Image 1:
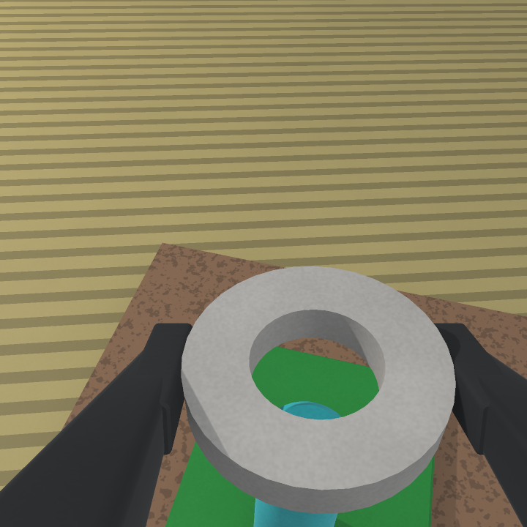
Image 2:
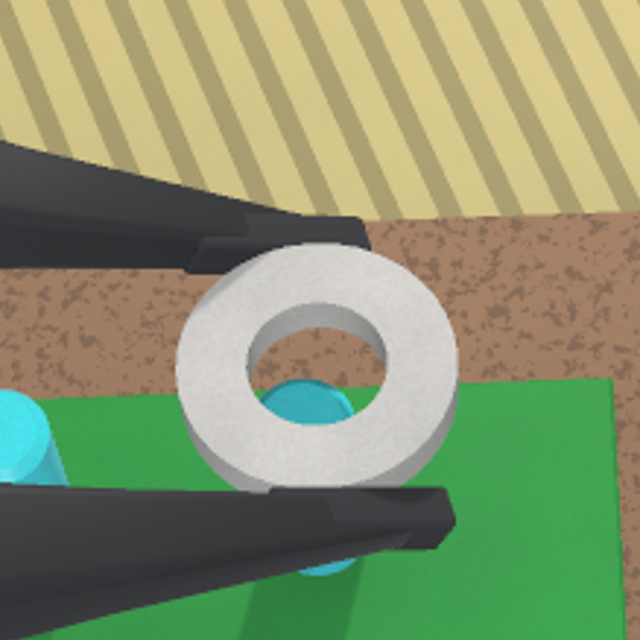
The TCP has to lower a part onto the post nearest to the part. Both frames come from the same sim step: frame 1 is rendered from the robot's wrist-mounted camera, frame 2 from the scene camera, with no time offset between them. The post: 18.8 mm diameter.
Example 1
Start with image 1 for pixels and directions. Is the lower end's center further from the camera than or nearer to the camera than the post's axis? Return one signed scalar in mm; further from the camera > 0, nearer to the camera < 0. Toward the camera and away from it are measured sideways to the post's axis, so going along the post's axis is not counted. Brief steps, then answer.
Image 1: lower end at (314, 388), post at (308, 437)
Image 2: lower end at (319, 387), post at (301, 420)
Let g be the gap along the axis, d the offset away from image 1's camera, and s the offset to the right in image 1
s ≈ -0.5 mm
In image 1 it looks 8.9 mm out along the axis: 0.5 g + 0.87 d = 8.9
In image 2 it looks 4.0 mm across the axis (right is positive): 0.99 d - 0.1 s = 4.0
Solving: g = 10.9 mm, d = 4.0 mm
Answer: +4.0

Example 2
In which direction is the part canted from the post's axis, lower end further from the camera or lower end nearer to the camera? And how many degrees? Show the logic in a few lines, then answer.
Lower end at (314, 388)
10 mm back along its center line: (317, 354)
If it were straight, that would be at (319, 355)
The difference has a component of 0.7 px further from the camera
At about 4.63 px/mm, that's 0.7 / 4.63 = 0.2 mm
Its rear end leans asin(0.2 / 10) = 1° that way, so its lower end points nearer to the camera
Answer: Nearer, 1 deg

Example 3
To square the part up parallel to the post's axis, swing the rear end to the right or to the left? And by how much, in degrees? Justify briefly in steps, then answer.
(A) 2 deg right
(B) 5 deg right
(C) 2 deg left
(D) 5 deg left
Lower end at (314, 388)
10 mm back along its center line: (317, 354)
If it were straight, that would be at (319, 355)
The difference has a component of 2.5 px to the left
At about 5.79 px/mm, that's 2.5 / 5.79 = 0.4 mm
Its rear end leans asin(0.4 / 10) = 2° that way, so its lower end points to the right
Answer: A
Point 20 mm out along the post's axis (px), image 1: (318, 378)
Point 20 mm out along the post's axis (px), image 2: (292, 368)
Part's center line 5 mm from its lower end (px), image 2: (318, 373)
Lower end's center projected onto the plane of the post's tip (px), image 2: (323, 416)
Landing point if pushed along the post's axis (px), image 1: (308, 419)

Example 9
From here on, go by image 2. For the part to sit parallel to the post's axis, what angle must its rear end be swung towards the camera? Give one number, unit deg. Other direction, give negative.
+2

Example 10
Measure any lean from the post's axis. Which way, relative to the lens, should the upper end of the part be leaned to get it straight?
Toward the lens
